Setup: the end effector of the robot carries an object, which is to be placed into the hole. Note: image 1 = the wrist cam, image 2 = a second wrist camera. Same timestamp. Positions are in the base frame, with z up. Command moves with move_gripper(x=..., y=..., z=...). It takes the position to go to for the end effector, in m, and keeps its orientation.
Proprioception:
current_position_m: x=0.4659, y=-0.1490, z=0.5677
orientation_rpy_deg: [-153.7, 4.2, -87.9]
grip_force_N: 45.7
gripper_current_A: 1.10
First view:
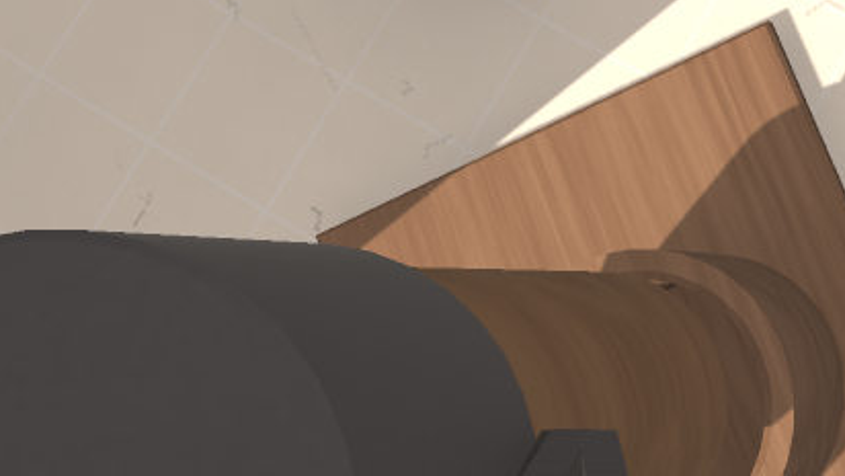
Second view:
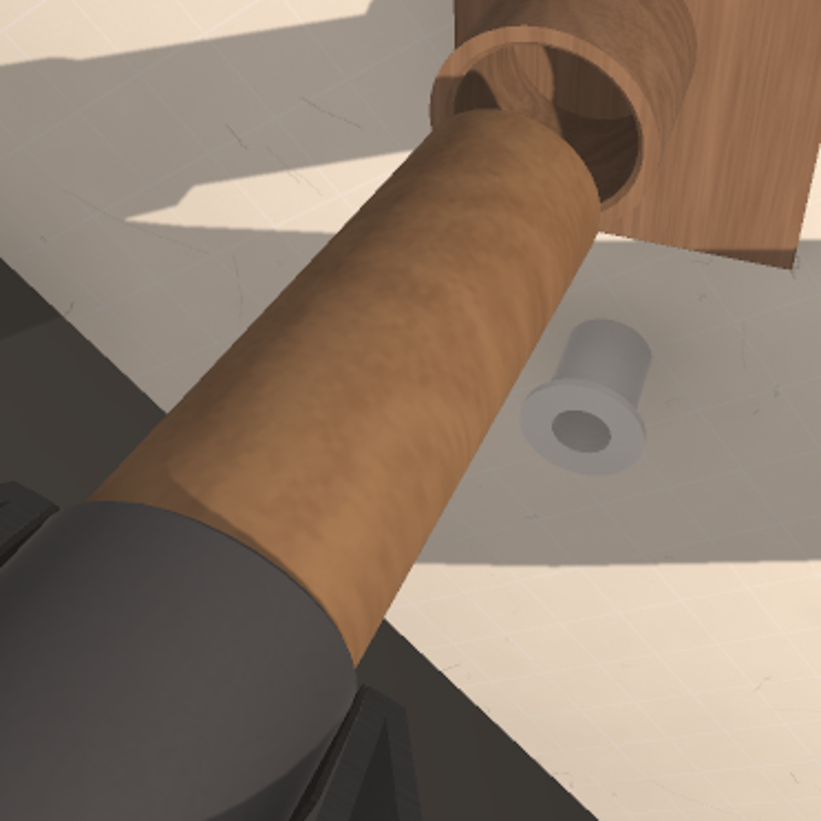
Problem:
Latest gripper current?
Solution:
1.10 A

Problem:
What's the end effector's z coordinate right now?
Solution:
0.5677

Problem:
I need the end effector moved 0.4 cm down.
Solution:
move_gripper(x=0.4659, y=-0.1490, z=0.5637)
